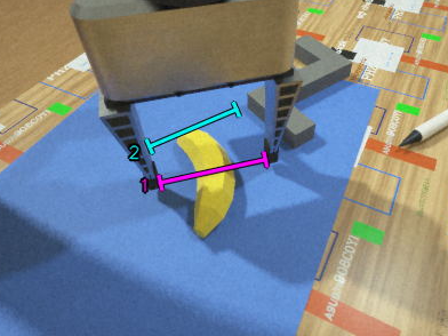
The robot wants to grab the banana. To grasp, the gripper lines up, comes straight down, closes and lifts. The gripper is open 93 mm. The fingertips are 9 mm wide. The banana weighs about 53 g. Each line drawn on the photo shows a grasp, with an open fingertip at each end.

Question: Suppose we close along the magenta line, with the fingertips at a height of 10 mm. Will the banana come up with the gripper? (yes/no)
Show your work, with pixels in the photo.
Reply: Open fingertips: (160, 182) and (265, 159)
Way in: clear.
The fingers overlap it by 17 mm from their tips.
Width at the pads: 31 mm
Once gripped, the pads press on it head-on.
Weight: about 53 g
Center of mass: (208, 170), 5 mm horizontally from the middle of where it's gripped
The pads can hold that.
Answer: yes
